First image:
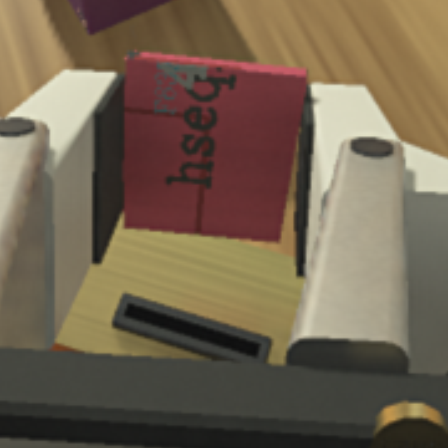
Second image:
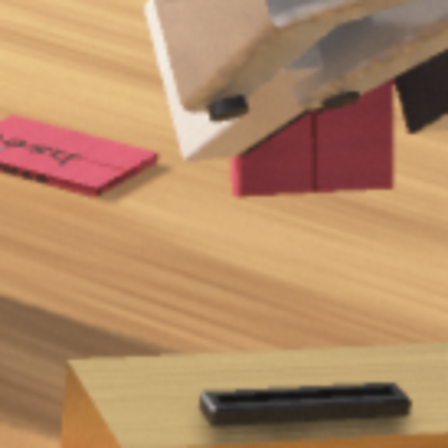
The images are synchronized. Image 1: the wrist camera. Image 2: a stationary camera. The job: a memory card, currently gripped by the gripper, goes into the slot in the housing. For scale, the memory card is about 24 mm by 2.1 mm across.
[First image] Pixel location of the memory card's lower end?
x=201, y=231
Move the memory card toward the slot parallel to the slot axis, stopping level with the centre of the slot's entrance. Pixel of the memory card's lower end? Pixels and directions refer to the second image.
x=291, y=372
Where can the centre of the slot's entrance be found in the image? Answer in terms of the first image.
x=191, y=329
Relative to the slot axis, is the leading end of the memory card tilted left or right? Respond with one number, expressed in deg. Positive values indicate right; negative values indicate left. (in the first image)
-7
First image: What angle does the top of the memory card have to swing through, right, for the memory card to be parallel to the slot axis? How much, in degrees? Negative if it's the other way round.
-7
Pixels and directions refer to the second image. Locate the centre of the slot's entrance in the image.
x=306, y=395
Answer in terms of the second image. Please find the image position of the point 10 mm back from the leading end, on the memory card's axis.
x=313, y=115
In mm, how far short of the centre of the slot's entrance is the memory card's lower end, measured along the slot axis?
25.6 mm
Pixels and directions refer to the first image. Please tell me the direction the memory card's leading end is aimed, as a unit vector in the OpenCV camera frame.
[-0.10, 0.83, 0.55]
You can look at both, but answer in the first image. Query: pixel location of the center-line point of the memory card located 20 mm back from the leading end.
x=211, y=132
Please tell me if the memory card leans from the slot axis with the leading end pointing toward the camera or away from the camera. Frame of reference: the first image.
toward
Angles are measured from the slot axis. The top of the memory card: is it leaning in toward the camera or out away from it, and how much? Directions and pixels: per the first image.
Out away from the camera, 17 degrees
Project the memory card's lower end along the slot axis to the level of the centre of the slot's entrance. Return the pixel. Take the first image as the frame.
x=206, y=292
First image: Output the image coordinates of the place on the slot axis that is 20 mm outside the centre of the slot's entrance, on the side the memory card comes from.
x=185, y=287
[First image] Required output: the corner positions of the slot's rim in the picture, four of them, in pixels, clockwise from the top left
x=128, y=302, x=261, y=343, x=257, y=358, x=122, y=316
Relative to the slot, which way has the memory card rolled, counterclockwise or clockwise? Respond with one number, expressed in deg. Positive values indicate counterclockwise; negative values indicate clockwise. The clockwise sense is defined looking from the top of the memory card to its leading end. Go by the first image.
13
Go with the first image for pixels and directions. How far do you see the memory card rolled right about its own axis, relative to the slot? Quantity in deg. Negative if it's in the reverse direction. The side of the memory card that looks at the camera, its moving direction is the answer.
13
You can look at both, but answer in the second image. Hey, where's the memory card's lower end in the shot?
x=314, y=192
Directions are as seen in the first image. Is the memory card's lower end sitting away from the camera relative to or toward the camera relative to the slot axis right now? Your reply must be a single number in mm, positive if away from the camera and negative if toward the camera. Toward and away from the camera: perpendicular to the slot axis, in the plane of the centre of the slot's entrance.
6.2
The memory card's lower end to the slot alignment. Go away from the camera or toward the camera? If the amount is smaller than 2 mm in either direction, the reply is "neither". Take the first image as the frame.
toward
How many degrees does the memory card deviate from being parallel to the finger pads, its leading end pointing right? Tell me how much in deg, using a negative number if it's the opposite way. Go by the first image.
-4
